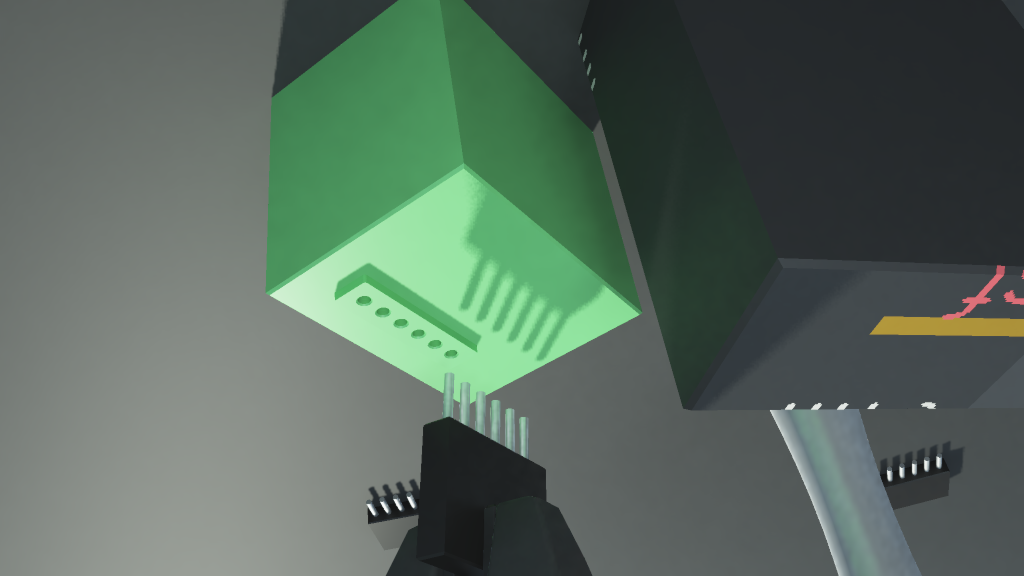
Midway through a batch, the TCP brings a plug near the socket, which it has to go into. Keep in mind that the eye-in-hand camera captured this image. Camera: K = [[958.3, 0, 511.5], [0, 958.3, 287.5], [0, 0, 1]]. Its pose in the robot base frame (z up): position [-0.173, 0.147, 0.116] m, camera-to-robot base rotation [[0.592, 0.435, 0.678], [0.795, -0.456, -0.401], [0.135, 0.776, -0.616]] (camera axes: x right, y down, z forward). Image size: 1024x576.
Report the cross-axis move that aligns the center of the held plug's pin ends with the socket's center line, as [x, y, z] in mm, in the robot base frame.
[-16.8, 0.2, 0.0]

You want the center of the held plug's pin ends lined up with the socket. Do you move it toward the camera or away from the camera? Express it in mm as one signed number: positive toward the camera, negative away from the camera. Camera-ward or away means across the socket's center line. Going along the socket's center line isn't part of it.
13.7

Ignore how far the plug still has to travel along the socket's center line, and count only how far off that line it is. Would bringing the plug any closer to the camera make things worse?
No
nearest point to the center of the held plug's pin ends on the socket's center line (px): (411, 351)
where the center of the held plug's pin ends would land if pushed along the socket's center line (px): (485, 376)
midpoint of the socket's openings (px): (409, 328)

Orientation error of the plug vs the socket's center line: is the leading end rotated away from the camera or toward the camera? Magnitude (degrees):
toward, 5 degrees

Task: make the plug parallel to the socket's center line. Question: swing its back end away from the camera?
no

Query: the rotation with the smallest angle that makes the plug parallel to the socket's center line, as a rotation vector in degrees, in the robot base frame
[-9, 0, 0]

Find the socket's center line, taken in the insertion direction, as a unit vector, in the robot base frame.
[0.00, 0.00, -1.00]
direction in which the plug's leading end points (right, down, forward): [0.00, -0.84, 0.54]

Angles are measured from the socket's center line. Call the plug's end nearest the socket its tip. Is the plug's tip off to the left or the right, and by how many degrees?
The right, 8°

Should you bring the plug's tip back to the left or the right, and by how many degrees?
The left, 8°
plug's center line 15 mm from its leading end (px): (486, 498)
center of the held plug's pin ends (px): (488, 397)
